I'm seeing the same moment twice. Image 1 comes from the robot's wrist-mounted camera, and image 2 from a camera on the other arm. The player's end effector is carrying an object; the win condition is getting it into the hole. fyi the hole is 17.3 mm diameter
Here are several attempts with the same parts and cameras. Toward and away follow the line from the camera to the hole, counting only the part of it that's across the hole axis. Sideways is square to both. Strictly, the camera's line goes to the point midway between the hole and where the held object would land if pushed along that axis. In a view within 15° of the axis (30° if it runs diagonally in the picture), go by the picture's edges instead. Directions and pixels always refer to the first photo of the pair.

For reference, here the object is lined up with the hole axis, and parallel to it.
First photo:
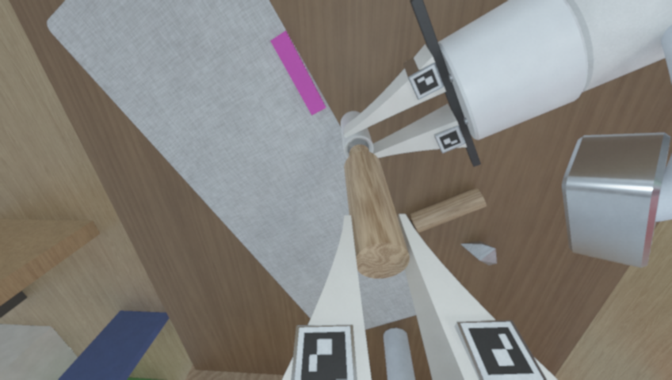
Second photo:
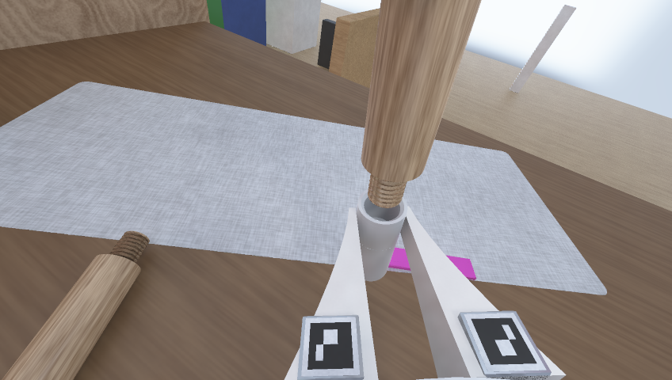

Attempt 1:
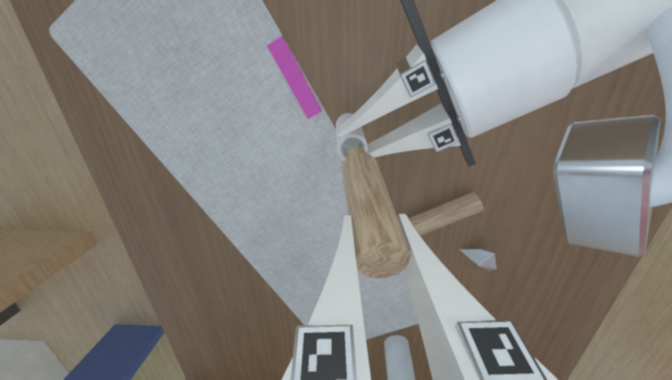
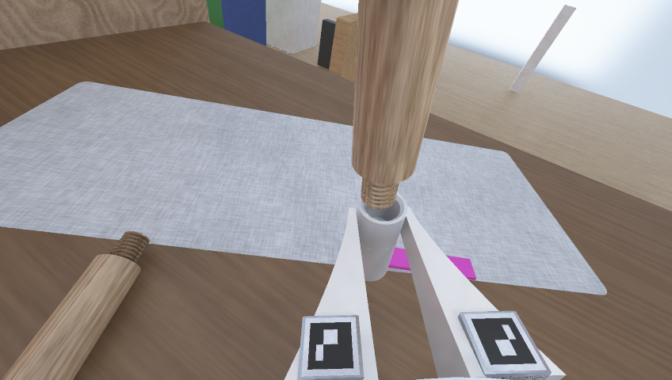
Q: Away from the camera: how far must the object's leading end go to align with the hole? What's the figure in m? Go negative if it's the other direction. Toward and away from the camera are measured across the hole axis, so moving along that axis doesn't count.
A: -0.0027
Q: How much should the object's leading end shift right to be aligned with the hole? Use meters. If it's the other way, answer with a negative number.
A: -0.0017
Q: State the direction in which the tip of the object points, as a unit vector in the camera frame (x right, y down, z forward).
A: [-0.05, -0.56, 0.83]

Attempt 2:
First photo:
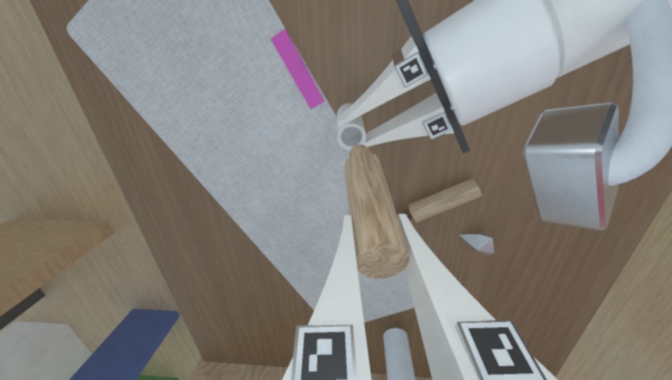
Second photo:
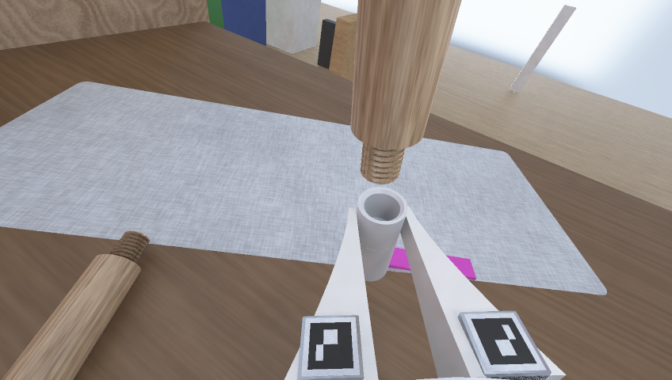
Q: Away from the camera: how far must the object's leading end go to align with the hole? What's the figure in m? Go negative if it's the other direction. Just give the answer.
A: -0.0037
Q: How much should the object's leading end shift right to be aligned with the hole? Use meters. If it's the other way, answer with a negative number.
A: -0.0040
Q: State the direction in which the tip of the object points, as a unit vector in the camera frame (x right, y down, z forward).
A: [-0.02, -0.57, 0.82]

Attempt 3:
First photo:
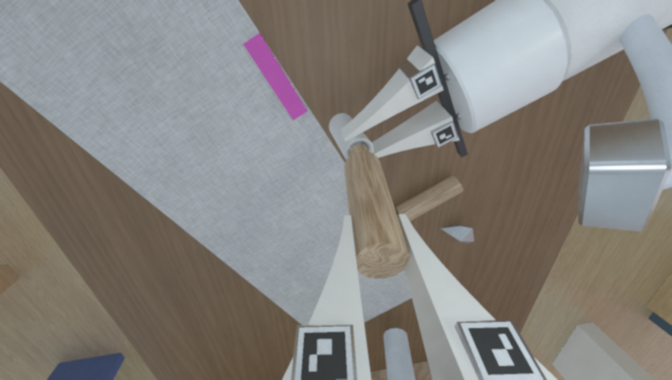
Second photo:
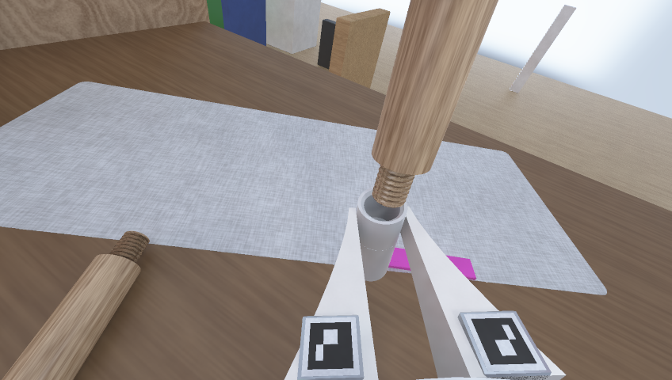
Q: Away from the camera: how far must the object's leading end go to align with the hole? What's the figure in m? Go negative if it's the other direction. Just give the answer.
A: 0.0021
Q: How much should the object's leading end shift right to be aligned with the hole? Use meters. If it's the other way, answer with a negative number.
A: 0.0005
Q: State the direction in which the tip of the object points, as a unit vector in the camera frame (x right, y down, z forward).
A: [-0.02, -0.57, 0.82]

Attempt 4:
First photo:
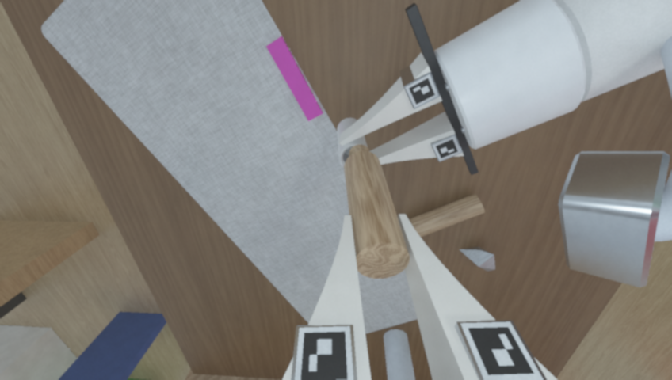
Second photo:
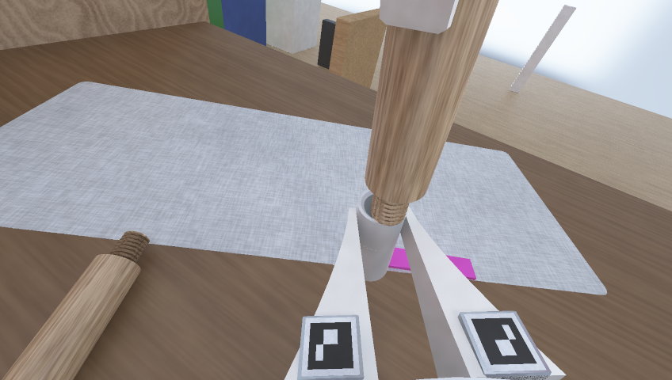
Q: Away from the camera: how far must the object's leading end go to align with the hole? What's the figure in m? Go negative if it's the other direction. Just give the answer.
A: 0.0033
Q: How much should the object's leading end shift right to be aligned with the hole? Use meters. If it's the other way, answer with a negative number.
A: -0.0043
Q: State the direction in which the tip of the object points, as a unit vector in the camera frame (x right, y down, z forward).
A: [-0.02, -0.57, 0.82]
